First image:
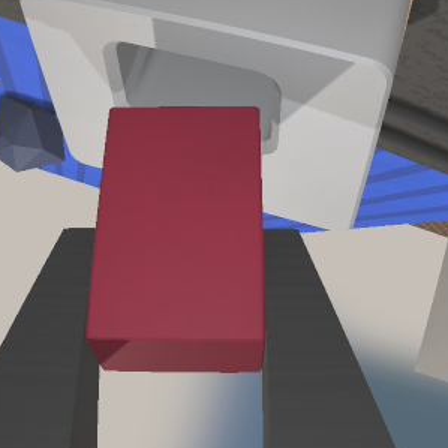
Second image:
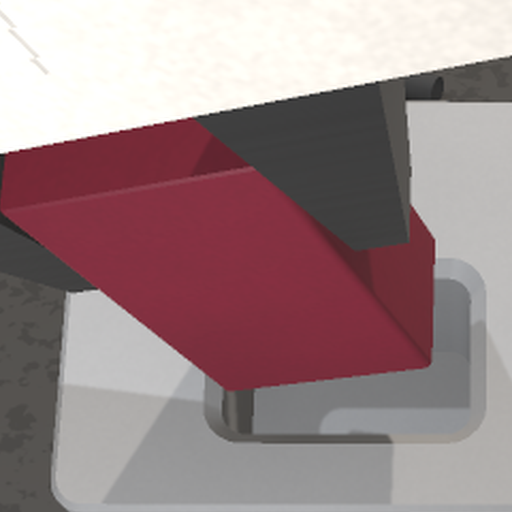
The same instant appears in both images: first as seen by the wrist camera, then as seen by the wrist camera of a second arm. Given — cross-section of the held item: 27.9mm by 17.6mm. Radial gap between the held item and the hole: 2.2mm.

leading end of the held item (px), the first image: (186, 133)
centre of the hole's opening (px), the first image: (191, 100)
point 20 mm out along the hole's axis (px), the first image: (155, 181)
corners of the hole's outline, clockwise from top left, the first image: (109, 45), (271, 82), (268, 151), (124, 115)
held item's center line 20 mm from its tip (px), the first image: (182, 224)
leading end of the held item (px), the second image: (328, 315)
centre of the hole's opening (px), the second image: (346, 348)
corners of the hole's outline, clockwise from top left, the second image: (225, 271), (470, 271), (470, 428), (217, 428)
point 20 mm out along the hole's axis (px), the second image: (330, 274)
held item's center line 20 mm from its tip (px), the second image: (255, 236)
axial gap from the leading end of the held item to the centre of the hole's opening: 7.5 mm
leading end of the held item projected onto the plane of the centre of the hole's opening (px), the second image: (335, 341)
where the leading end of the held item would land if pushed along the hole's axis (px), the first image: (198, 105)
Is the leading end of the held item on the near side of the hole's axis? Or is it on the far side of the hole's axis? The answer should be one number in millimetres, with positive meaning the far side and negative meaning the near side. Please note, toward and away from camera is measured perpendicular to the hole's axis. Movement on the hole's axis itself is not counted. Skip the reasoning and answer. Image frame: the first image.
+0.6
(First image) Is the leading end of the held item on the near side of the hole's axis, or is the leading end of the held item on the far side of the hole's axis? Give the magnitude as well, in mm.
0.6 mm to the far side
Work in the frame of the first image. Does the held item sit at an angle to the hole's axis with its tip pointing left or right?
left
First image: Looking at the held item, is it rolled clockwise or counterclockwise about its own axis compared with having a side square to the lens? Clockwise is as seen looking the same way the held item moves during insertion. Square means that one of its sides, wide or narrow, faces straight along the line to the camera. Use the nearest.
counterclockwise
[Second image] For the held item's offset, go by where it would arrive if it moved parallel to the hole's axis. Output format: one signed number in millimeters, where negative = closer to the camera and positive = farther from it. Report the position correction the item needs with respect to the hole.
-1.4
